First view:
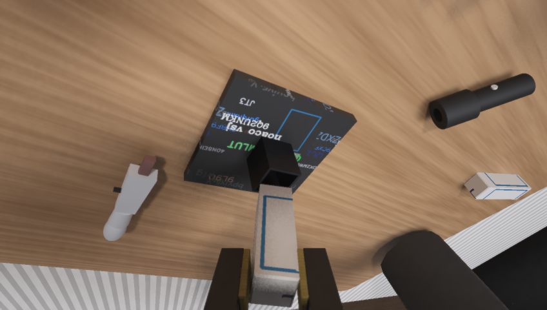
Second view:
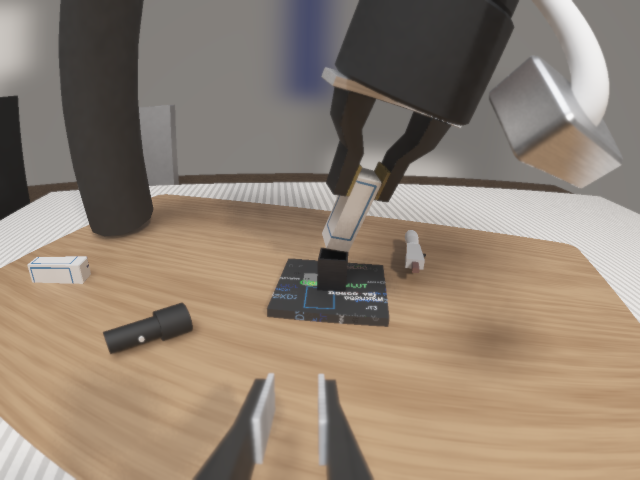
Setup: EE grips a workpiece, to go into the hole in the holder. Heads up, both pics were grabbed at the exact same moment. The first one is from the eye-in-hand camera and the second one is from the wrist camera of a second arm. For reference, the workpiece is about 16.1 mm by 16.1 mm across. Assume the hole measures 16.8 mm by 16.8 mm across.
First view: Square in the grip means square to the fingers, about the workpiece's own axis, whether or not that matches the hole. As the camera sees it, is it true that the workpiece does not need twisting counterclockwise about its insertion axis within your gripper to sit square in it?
No
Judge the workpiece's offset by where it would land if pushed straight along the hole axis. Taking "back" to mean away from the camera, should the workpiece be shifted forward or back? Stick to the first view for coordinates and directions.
forward
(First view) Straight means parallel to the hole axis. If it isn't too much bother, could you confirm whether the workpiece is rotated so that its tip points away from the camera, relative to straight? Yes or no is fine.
Yes
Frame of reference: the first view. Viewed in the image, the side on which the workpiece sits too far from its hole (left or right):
Left
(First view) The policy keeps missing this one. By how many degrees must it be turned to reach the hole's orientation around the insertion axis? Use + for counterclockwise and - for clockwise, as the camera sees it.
-19°
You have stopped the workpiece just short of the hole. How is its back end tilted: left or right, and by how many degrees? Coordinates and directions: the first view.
Left, 8°
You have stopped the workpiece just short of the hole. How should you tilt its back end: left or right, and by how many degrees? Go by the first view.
Right, 8°
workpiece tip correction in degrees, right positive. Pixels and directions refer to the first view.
-8
